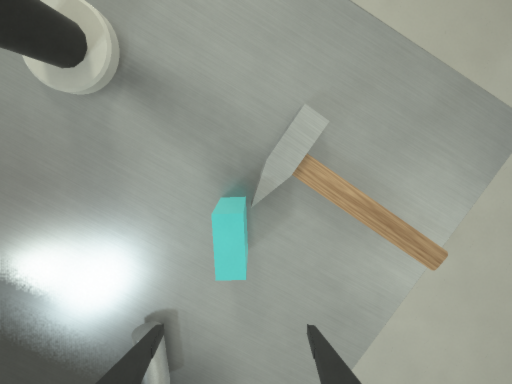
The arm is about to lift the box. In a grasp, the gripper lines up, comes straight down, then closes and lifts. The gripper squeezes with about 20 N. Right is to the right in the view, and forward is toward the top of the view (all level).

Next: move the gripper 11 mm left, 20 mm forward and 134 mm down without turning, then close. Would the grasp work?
Yes

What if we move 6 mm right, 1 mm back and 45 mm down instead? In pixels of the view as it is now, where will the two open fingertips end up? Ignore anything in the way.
(192, 287) and (304, 288)

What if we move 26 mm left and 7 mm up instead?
(111, 336) and (260, 337)

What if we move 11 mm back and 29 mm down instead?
(179, 313) and (298, 314)

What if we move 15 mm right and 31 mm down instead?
(201, 297) and (320, 297)

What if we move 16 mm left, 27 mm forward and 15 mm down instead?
(142, 271) and (276, 272)

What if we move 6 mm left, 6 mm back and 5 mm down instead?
(156, 332) and (294, 332)

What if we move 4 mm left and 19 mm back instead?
(158, 358) and (298, 359)
